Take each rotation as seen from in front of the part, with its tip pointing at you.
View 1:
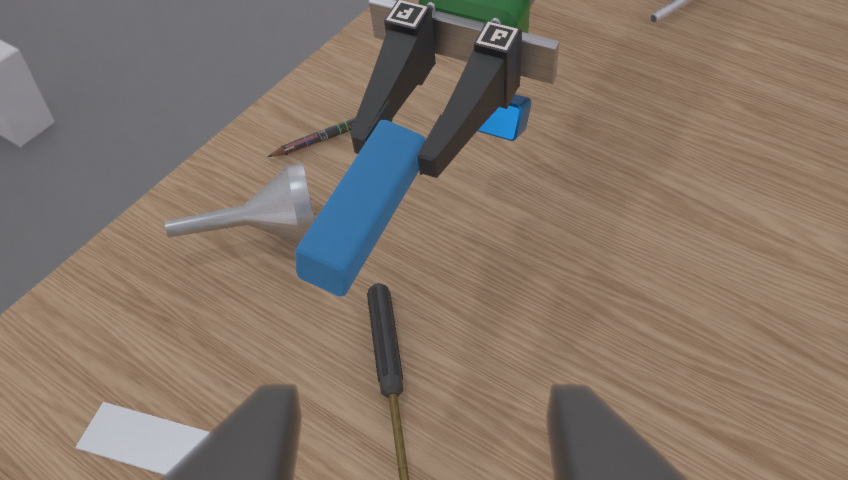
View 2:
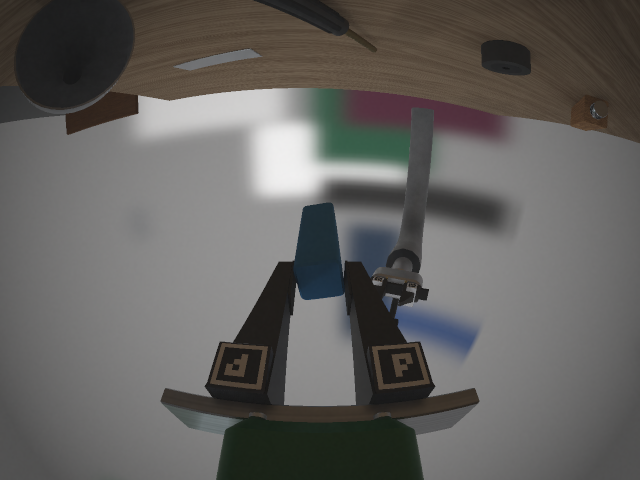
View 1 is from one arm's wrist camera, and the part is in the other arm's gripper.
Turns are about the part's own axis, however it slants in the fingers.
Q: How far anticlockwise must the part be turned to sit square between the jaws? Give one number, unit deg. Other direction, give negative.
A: 9
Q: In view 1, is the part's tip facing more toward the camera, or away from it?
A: Toward
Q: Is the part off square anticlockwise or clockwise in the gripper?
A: Clockwise
